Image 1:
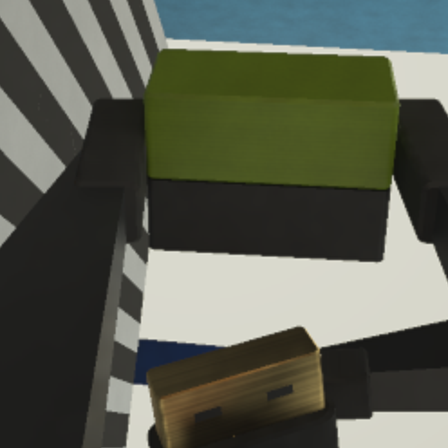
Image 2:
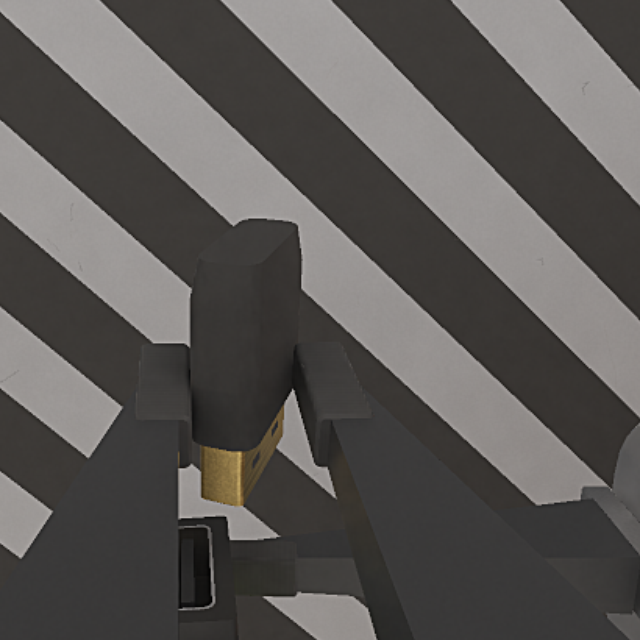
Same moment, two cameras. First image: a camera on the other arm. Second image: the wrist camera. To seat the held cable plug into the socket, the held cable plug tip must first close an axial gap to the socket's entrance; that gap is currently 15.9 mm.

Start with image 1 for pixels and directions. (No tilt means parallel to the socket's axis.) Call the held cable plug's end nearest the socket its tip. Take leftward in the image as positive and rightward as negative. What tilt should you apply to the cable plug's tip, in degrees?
-7°
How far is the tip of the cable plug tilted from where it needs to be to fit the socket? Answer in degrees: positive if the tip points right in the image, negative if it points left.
-7°
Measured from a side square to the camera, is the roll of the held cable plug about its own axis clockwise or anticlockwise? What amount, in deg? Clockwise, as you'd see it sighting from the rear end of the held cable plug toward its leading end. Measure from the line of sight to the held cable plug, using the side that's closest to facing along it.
clockwise, 13°
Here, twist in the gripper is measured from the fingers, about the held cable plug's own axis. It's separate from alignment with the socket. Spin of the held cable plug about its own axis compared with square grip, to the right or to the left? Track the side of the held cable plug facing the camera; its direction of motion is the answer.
right
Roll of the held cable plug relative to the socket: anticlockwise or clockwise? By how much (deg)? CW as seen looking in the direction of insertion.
clockwise, 22°
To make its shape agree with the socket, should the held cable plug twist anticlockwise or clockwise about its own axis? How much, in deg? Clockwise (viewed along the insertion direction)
anticlockwise, 22°
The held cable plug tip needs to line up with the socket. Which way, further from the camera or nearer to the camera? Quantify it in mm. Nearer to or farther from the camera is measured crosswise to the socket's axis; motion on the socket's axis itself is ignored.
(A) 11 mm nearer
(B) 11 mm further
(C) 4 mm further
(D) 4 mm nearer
B
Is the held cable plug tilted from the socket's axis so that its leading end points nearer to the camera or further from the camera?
further
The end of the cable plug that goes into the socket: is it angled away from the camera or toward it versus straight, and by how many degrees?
Away from the camera, 4°
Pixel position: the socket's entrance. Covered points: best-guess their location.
(266, 225)
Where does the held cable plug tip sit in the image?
(232, 360)
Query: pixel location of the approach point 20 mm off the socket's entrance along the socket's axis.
(263, 333)
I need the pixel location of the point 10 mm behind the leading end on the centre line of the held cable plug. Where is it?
(240, 416)
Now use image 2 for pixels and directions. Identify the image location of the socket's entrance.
(187, 564)
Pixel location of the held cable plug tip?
(244, 464)
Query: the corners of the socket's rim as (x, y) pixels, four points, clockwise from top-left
(165, 529), (208, 526), (212, 606), (162, 609)
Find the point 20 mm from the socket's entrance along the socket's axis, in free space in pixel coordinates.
(177, 456)
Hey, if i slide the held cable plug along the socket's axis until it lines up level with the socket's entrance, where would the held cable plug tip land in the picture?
(249, 548)
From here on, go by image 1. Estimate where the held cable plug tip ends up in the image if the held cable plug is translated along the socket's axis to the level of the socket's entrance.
(234, 269)
